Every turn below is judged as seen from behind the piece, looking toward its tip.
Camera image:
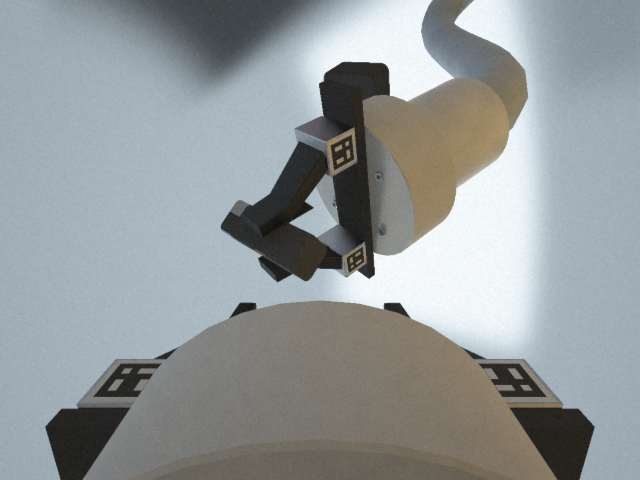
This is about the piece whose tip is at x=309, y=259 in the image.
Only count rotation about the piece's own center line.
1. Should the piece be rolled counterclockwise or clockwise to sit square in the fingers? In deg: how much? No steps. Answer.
counterclockwise, 28 degrees
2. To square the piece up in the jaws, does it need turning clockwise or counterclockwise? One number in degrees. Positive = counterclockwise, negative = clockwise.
28
